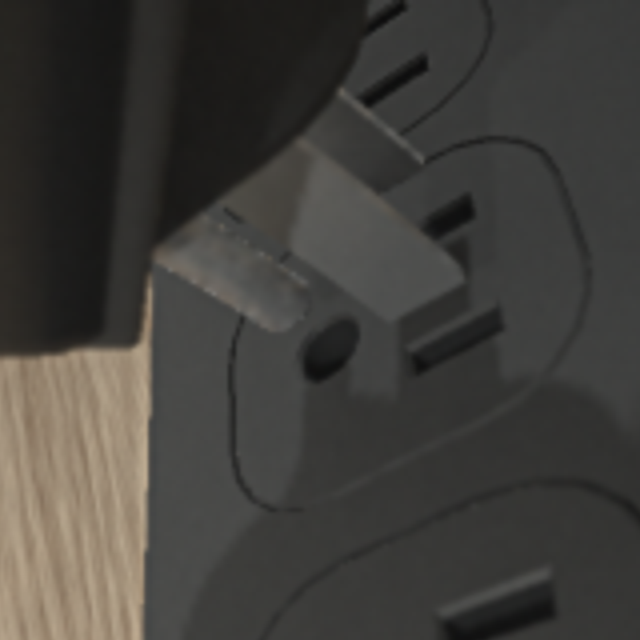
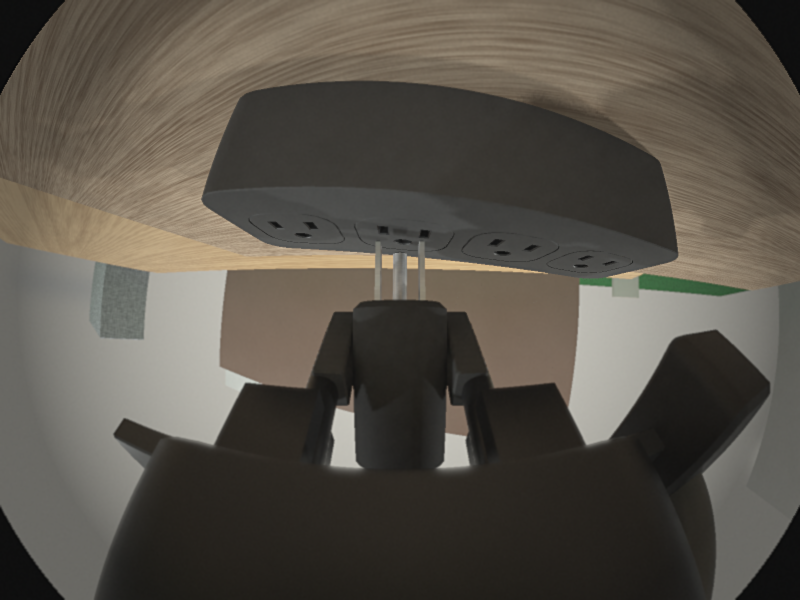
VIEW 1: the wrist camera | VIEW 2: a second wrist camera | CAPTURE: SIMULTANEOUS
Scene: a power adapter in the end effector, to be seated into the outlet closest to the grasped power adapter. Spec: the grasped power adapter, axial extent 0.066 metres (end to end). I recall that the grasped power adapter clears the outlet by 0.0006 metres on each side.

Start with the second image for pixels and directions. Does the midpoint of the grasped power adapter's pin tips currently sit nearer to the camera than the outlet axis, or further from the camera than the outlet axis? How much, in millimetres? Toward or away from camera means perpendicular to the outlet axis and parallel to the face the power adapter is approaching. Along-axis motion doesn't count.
0.6 mm nearer
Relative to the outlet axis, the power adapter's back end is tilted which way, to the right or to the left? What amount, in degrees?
5.0° right
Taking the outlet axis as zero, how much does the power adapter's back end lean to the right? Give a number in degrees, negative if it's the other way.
5.0
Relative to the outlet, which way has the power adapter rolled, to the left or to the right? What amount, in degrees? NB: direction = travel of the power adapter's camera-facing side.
1.0° left
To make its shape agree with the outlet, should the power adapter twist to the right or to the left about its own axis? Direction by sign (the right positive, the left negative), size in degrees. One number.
1.0
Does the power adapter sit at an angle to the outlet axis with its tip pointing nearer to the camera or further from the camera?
further
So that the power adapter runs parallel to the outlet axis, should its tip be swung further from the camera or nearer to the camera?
nearer
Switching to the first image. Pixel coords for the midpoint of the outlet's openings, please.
[386, 312]
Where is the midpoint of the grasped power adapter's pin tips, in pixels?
[353, 271]
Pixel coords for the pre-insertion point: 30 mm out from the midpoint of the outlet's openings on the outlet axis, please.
[29, 81]
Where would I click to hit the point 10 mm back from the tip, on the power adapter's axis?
[250, 197]
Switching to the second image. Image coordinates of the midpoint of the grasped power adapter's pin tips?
[399, 248]
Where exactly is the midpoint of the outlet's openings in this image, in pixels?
[403, 237]
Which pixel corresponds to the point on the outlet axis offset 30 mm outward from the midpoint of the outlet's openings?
[395, 330]
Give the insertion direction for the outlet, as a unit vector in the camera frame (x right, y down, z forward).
[0.09, -0.99, 0.07]
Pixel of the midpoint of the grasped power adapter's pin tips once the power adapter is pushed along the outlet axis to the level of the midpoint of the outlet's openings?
[401, 236]
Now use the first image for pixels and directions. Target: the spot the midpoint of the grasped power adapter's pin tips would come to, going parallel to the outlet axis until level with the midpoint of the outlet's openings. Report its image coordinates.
[391, 301]
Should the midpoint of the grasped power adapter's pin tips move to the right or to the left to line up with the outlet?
left
